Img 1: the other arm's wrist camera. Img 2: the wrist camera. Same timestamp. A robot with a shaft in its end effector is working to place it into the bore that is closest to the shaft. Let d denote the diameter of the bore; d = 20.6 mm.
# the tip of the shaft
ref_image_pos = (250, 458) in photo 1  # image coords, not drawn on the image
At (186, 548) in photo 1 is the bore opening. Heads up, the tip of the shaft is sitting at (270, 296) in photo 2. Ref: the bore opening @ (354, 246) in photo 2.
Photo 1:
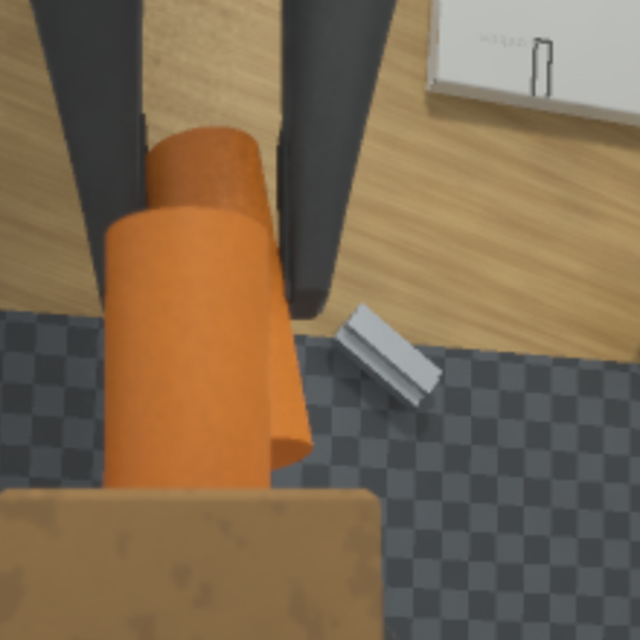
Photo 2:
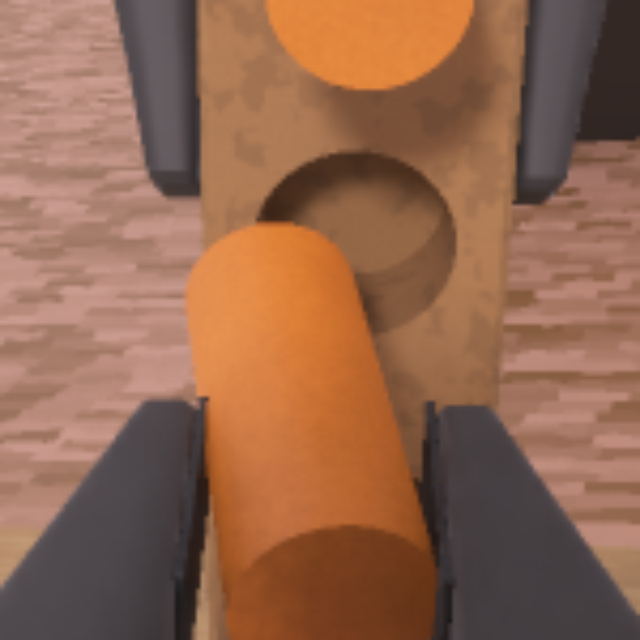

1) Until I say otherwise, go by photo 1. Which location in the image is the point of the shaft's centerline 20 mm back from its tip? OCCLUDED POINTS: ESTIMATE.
(226, 314)
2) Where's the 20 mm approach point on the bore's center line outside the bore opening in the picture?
(186, 393)
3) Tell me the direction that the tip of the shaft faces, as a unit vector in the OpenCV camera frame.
[0.15, 0.96, -0.22]
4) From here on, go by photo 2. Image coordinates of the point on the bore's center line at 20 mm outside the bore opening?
(357, 339)
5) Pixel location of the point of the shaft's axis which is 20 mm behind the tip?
(297, 424)
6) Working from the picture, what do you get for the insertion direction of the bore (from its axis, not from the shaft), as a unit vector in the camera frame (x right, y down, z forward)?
[0.03, -0.45, 0.89]
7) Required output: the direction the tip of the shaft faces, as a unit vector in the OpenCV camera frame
[-0.11, -0.54, 0.83]
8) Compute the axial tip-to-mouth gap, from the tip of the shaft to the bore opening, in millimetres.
12
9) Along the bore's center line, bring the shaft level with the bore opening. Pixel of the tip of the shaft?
(274, 245)
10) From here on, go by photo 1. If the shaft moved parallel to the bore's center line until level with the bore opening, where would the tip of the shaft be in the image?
(250, 548)
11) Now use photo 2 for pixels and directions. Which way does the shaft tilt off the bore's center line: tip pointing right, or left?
left
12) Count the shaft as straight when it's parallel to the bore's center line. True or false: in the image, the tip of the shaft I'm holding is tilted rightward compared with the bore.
False
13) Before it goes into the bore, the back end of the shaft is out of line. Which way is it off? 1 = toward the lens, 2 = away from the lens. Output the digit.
2
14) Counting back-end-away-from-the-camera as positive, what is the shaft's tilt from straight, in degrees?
6 degrees
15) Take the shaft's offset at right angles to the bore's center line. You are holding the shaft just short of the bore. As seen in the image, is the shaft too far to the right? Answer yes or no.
No
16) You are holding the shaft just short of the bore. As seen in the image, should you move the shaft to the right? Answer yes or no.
Yes
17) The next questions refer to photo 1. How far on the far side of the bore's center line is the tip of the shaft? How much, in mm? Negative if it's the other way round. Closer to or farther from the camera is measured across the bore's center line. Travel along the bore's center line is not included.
0
